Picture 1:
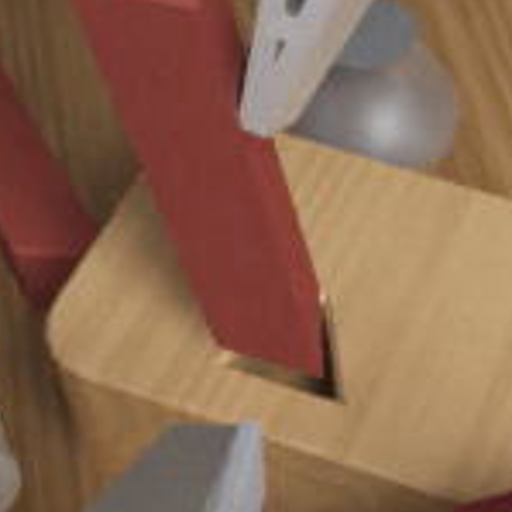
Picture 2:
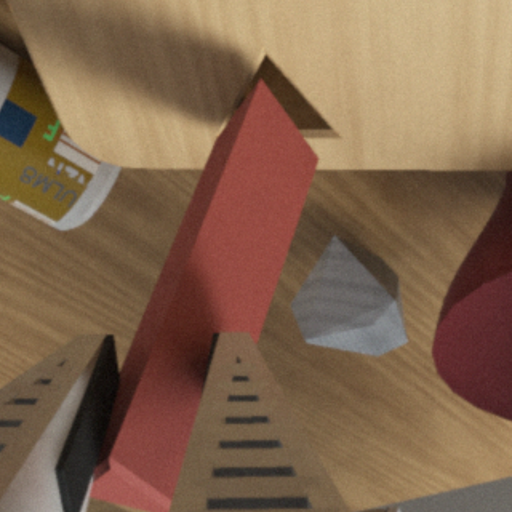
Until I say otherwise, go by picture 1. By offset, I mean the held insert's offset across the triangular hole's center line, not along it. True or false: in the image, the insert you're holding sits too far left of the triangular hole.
True
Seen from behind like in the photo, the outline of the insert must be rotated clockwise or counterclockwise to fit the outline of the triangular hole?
counterclockwise
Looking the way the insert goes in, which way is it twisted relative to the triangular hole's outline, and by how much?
Clockwise, 4.5°
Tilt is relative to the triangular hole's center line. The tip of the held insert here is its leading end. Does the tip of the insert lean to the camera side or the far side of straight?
It leans to the camera side, by 4.2°.
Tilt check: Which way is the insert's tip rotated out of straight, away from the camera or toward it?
The tip is rotated 4.2° toward the camera.
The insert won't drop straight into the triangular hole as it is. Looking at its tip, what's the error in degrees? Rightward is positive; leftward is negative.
+8.5°
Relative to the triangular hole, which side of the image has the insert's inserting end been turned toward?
Right
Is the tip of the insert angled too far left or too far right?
Too far right
